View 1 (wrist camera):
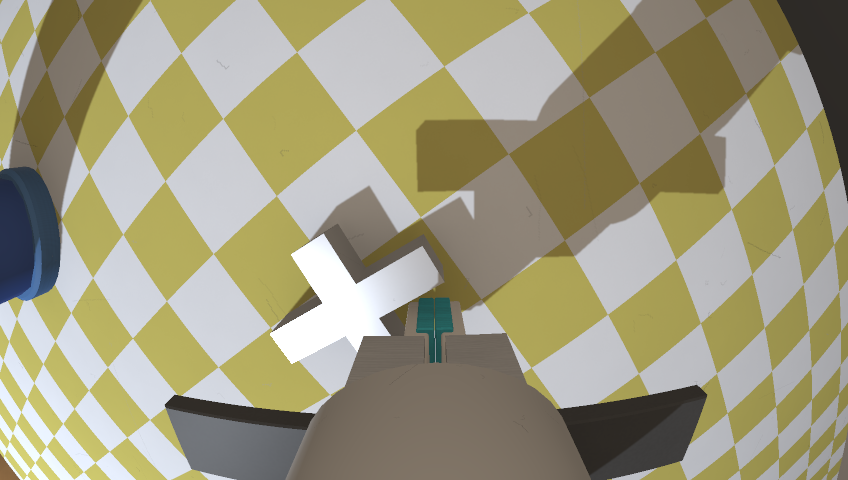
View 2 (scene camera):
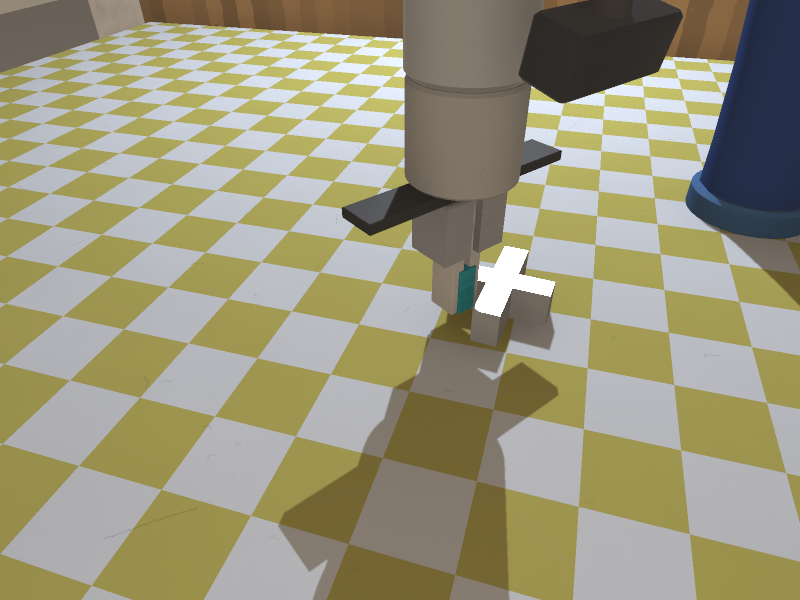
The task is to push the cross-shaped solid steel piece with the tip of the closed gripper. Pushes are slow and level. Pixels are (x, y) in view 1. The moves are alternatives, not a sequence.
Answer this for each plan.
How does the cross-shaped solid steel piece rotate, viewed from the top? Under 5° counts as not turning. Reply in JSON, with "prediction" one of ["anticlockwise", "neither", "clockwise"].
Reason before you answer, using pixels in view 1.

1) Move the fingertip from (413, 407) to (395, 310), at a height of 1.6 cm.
Center of mass: (355, 300)
Looking along the push, its line passes 1.6 cm right of the center of mass.
Pushing on the right turns it counterclockwise.
Answer: {"prediction": "anticlockwise"}

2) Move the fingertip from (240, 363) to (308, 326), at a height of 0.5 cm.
Center of mass: (355, 300)
Looking along the push, its line passes 0.1 cm right of the center of mass.
That leaves almost no lever to turn it.
Answer: {"prediction": "neither"}

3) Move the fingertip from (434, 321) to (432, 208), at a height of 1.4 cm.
Center of mass: (355, 300)
Looking along the push, its line passes 3.2 cm right of the center of mass.
Pushing on the right turns it counterclockwise.
Answer: {"prediction": "anticlockwise"}

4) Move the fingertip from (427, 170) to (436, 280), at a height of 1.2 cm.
Center of mass: (355, 300)
Looking along the push, its line passes 3.3 cm left of the center of mass.
Pushing on the left turns it clockwise.
Answer: {"prediction": "clockwise"}

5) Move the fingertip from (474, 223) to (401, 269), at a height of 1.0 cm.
Center of mass: (355, 300)
Looking along the push, its line passes 0.1 cm right of the center of mass.
That leaves almost no lever to turn it.
Answer: {"prediction": "neither"}
